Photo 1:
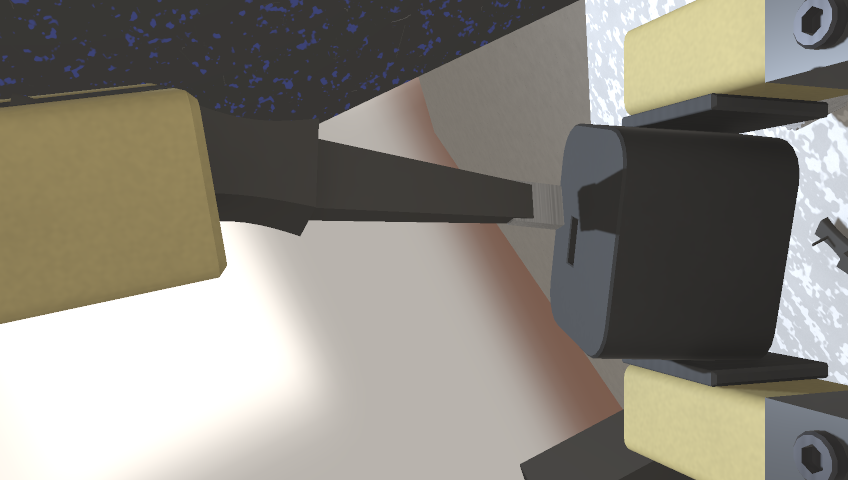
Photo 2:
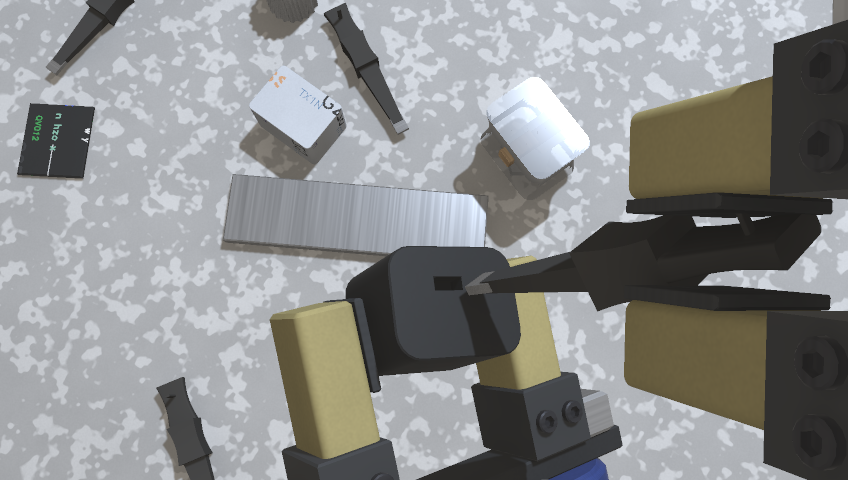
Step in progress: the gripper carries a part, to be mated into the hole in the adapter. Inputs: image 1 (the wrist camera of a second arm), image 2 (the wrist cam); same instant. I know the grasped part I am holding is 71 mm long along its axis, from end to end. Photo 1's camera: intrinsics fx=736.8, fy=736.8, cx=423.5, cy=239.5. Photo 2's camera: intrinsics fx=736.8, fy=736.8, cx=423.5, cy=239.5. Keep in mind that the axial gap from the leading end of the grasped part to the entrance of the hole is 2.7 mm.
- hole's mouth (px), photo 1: [572, 241]
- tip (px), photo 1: [559, 207]
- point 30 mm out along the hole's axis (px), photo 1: [369, 233]
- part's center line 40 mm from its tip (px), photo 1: [281, 176]
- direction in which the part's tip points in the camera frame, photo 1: [0.95, 0.09, 0.30]
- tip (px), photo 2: [475, 284]
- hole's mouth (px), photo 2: [448, 283]
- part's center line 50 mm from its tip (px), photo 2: [667, 256]
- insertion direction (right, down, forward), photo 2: [-0.47, 0.29, 0.84]
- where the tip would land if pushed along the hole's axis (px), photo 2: [469, 287]
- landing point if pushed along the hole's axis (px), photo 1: [577, 208]

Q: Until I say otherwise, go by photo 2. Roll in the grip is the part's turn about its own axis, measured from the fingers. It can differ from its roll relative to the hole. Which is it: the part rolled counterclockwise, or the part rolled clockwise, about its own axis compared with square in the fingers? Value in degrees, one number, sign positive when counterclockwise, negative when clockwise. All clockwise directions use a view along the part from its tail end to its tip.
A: 29

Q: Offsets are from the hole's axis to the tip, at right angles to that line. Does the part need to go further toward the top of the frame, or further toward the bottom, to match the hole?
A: Further toward the top

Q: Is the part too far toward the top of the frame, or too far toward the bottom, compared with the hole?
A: Too far toward the bottom

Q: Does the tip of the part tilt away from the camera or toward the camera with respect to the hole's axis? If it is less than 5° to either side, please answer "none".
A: none

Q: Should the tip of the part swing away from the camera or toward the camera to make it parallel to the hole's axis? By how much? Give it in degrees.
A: away, 1°

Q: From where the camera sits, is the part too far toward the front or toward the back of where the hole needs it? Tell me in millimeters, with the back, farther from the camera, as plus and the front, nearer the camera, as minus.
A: +4 mm

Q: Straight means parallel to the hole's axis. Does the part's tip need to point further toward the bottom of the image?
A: Yes

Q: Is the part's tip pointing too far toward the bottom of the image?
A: No

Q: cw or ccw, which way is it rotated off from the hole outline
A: ccw

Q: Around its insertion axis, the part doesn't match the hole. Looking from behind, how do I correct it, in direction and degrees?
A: Clockwise by 30°

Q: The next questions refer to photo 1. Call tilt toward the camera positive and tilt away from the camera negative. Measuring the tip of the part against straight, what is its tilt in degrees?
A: -10°

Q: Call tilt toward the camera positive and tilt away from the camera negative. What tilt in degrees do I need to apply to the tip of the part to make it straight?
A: +10°
